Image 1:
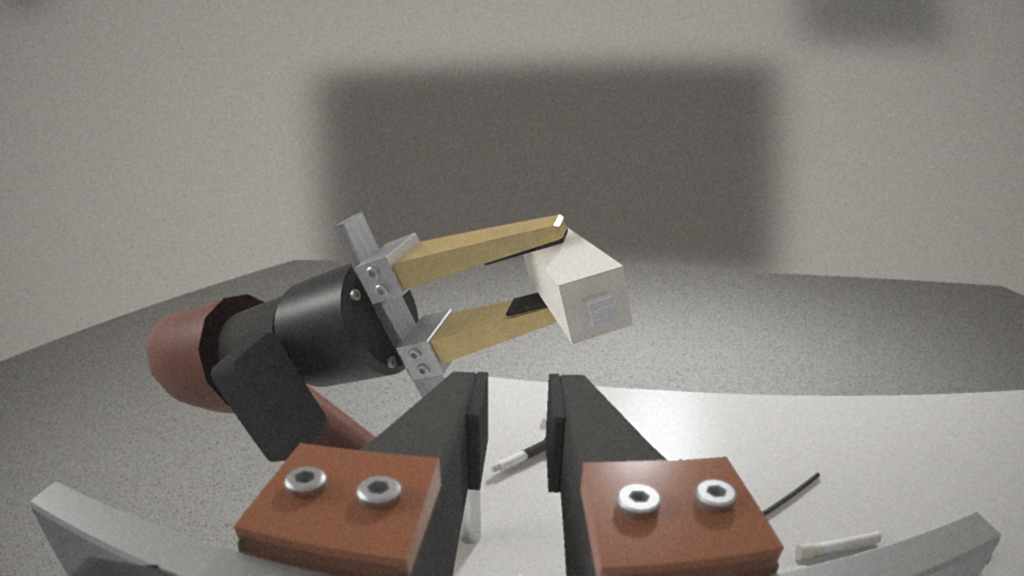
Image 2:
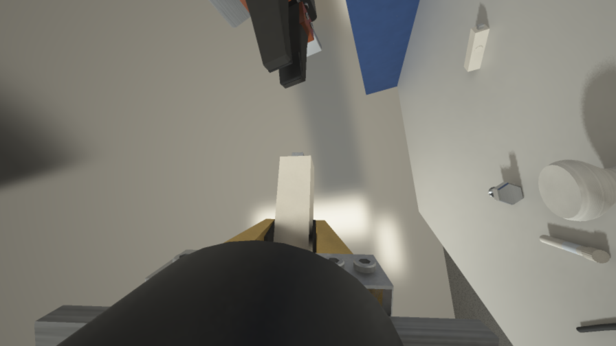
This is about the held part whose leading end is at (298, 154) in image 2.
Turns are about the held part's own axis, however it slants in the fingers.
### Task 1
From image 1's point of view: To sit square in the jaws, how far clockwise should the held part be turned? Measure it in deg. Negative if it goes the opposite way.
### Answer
-7

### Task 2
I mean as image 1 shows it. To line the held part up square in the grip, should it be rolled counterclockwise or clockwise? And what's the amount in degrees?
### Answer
7 degrees counterclockwise
